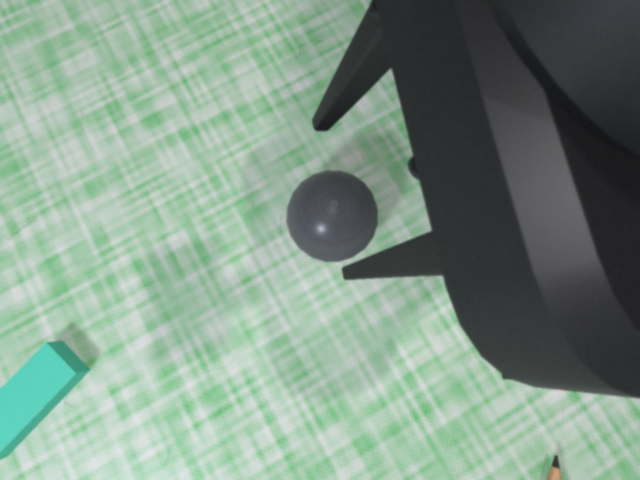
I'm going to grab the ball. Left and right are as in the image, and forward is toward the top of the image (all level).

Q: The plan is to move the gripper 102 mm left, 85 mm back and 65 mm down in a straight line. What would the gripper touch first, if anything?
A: The table
